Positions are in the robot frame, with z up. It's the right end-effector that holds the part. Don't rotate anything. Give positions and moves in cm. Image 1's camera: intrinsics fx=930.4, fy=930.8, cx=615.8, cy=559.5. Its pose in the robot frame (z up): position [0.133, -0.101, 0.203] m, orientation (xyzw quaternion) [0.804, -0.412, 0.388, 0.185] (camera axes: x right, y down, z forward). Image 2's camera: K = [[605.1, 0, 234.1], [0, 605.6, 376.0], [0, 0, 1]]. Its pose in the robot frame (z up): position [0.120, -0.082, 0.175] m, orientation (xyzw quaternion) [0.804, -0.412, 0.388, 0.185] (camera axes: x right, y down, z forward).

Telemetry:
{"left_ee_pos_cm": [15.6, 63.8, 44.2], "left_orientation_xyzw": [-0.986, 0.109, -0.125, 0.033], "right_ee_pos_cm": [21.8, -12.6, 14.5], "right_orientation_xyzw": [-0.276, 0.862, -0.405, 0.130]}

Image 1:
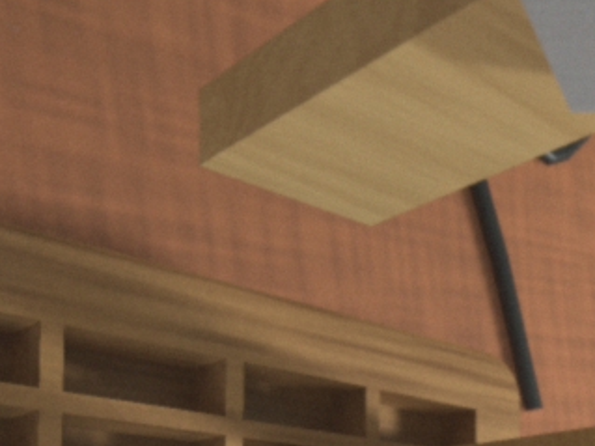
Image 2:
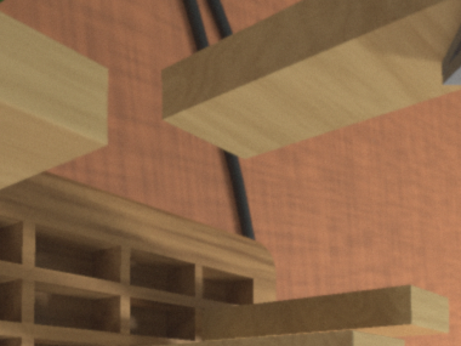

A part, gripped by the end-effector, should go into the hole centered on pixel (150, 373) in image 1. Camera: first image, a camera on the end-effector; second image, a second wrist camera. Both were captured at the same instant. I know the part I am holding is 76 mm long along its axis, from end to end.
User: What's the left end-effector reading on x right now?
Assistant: 15.6 cm

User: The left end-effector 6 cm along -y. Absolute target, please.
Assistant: [15.6, 57.8, 44.2]
